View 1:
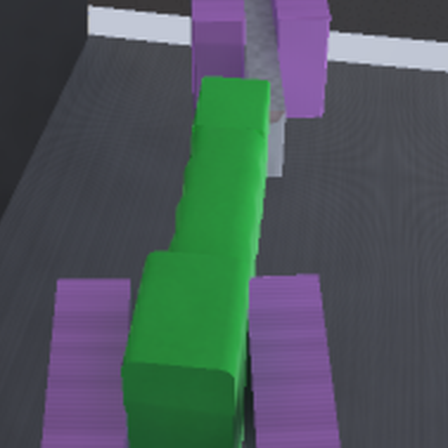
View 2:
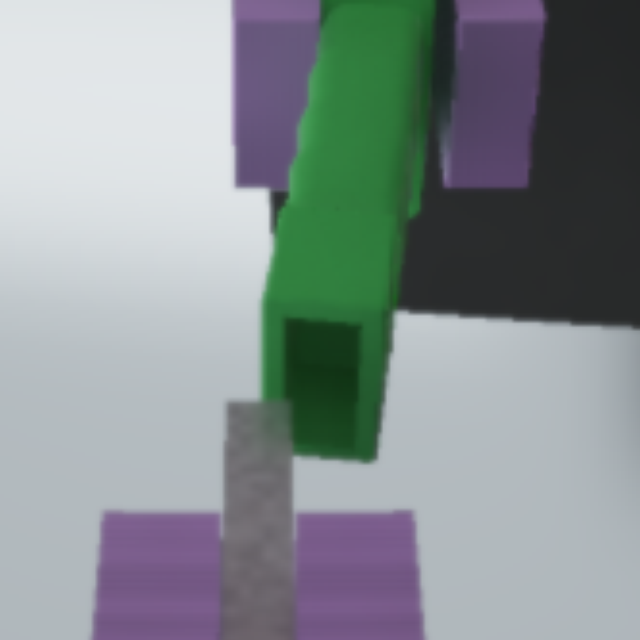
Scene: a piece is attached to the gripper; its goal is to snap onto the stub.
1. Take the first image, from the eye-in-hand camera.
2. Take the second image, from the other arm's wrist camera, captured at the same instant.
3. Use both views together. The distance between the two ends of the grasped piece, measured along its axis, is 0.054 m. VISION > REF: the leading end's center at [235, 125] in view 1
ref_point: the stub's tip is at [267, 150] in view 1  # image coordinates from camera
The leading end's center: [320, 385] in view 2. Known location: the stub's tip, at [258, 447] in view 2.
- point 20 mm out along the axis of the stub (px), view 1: [278, 255]
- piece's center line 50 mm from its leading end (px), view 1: [185, 430]
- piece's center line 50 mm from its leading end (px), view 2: [381, 17]
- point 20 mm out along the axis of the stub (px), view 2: [258, 275]
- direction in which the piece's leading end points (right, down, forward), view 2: [-0.14, 0.50, -0.86]
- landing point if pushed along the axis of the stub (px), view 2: [321, 395]
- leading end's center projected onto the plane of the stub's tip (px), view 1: [235, 120]

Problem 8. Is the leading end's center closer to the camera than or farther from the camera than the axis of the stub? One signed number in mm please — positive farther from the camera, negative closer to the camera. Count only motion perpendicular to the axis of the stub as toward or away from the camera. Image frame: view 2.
-5

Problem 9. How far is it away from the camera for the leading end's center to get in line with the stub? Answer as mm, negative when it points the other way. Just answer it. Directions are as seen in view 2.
5

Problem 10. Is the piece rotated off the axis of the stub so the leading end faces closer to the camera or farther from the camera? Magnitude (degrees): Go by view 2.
farther, 1 deg

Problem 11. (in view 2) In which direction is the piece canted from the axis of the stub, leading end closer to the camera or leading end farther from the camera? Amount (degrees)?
farther, 1 deg

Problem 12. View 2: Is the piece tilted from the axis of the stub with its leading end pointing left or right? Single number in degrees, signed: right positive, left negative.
-8

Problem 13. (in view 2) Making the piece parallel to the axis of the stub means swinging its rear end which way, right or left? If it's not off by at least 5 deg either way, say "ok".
left

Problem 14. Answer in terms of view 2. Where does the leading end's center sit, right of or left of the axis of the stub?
right

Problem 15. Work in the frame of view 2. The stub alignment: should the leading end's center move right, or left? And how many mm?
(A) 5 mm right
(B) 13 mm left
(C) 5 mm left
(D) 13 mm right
C

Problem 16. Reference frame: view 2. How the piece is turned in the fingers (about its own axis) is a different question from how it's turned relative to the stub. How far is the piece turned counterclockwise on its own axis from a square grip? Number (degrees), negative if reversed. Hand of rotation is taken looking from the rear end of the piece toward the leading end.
0

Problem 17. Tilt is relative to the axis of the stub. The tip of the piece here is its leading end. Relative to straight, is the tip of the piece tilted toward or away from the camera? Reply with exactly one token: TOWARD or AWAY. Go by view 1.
AWAY

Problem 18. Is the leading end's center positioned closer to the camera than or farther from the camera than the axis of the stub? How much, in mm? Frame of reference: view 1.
closer, 6 mm
